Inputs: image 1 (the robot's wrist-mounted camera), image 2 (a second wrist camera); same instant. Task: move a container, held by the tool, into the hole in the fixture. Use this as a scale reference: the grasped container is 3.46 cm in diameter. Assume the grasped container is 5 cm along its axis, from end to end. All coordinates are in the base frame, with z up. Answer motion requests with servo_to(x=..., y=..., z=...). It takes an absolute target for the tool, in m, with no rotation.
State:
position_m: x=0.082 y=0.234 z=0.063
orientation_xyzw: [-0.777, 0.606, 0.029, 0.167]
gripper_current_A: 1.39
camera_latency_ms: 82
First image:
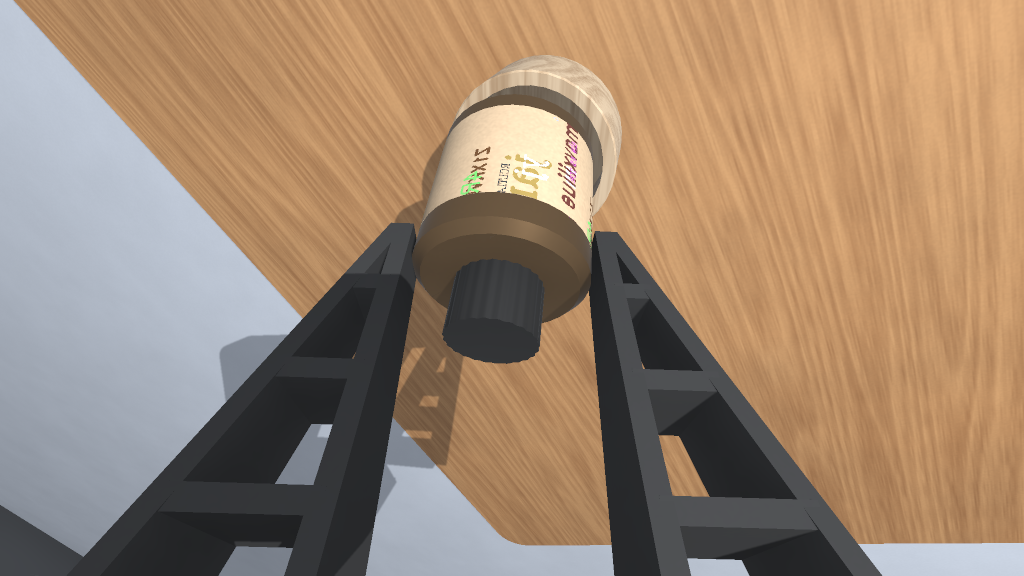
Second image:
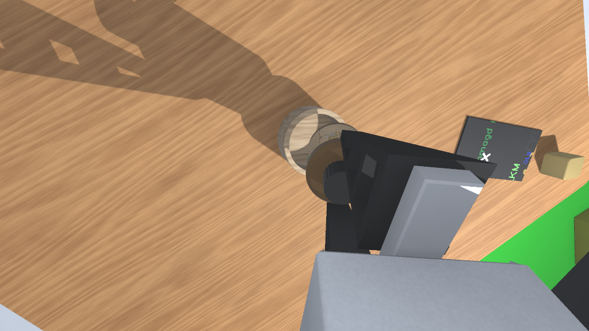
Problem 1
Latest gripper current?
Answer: 1.39 A
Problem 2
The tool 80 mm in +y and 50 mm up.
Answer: servo_to(x=0.082, y=0.314, z=0.113)
